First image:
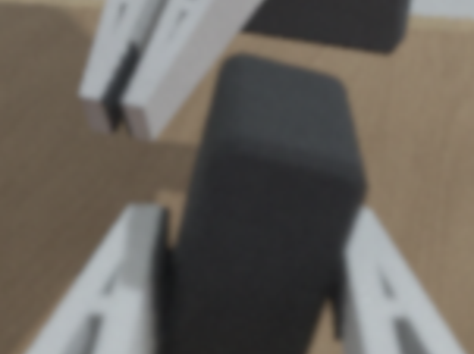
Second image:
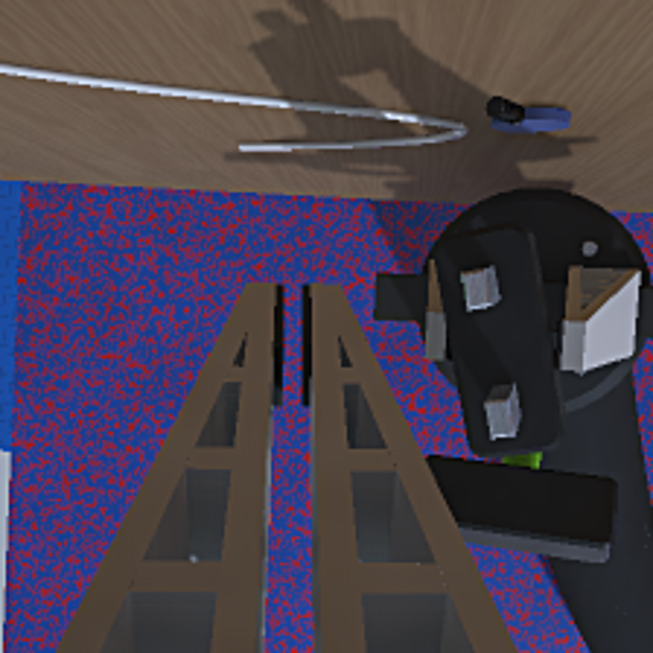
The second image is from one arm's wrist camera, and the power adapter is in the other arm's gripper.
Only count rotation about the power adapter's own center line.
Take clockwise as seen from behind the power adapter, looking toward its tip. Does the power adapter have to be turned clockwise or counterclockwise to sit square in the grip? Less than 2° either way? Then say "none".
Counterclockwise
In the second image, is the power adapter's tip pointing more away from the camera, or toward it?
Toward
